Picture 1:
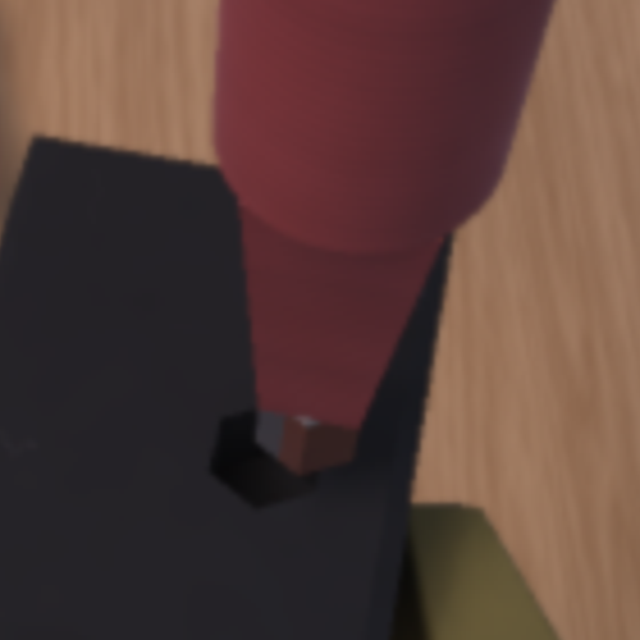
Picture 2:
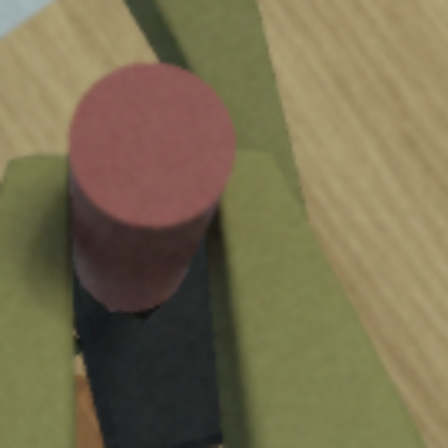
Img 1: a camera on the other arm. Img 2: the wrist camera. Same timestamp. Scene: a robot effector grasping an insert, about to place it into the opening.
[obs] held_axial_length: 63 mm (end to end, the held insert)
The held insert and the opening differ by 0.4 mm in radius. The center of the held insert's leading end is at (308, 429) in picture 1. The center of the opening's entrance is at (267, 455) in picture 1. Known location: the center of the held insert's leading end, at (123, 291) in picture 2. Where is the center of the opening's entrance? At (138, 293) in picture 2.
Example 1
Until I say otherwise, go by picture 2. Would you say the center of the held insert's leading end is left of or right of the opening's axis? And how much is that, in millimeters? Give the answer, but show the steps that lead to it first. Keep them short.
Tip at (123, 291), opening at (138, 293)
Gap along the axis ≈ 3.8 mm
Pushed straight in, it lands at (122, 296)
Its miss has a component of 15.7 px left
Scale that way ≈ 8.56 px/mm
Offset = 15.7 / 8.56 = 1.8 mm
So: Left, 1.8 mm
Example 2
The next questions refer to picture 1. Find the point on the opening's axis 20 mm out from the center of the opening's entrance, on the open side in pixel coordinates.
(296, 231)
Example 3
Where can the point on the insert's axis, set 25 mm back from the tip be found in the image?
(364, 105)
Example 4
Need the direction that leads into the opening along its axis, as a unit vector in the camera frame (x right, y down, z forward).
[0.03, 0.48, 0.87]
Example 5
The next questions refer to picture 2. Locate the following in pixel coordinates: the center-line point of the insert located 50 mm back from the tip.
(143, 188)
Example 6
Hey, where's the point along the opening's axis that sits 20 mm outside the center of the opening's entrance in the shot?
(146, 263)
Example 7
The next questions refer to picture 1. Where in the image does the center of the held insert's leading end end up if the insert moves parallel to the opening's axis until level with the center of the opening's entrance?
(302, 464)
